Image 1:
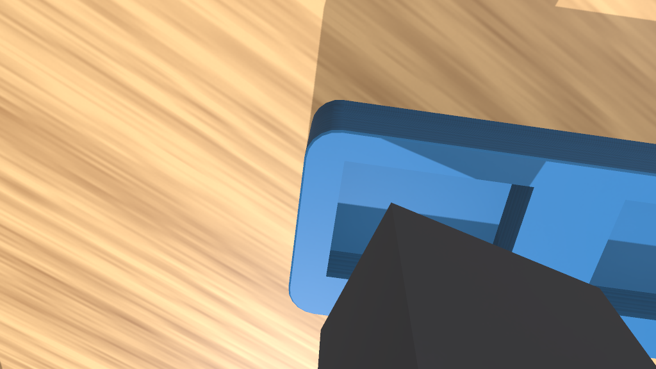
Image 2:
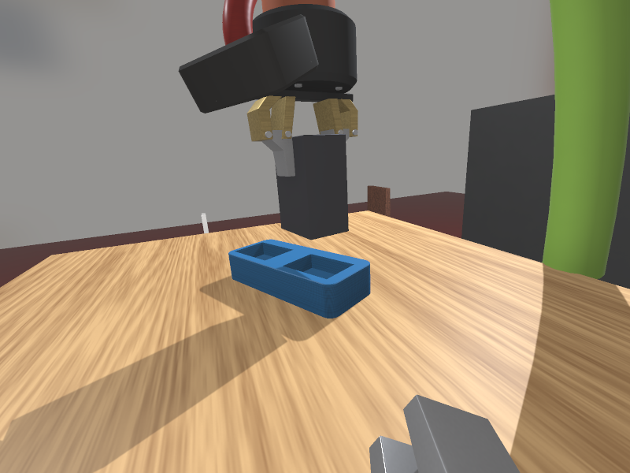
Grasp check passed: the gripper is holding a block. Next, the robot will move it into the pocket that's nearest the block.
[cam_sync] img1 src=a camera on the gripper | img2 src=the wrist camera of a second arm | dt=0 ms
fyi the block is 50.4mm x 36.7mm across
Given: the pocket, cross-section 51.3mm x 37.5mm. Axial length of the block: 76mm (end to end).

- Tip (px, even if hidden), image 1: (455, 308)
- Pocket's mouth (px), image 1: (424, 234)
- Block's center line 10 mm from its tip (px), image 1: (464, 339)
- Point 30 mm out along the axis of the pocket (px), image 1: (442, 301)
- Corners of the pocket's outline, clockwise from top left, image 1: (344, 160), (534, 187), (495, 299), (325, 276)
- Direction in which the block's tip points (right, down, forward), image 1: [0.04, -0.43, 0.90]
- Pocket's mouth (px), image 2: (317, 265)
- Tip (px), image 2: (313, 229)
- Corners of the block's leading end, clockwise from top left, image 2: (282, 228), (315, 221), (347, 231), (310, 240)
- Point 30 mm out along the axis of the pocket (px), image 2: (315, 232)
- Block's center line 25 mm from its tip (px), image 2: (311, 201)
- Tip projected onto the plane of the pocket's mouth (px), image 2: (315, 264)
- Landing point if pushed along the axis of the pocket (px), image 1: (433, 235)
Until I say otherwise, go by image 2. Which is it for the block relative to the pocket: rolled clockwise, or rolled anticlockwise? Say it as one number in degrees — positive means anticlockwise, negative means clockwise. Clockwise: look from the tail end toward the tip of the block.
-16
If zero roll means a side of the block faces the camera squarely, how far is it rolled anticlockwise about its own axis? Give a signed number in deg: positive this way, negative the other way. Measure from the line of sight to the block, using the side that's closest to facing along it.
31
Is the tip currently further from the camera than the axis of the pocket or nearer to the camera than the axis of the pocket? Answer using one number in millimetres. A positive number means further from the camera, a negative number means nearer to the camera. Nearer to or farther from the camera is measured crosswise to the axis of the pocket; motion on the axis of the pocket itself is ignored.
1.9
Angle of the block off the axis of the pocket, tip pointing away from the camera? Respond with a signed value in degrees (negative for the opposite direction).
0
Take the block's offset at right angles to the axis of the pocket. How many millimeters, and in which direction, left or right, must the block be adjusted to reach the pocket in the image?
1.9 mm, right
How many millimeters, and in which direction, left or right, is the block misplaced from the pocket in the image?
1.9 mm, left
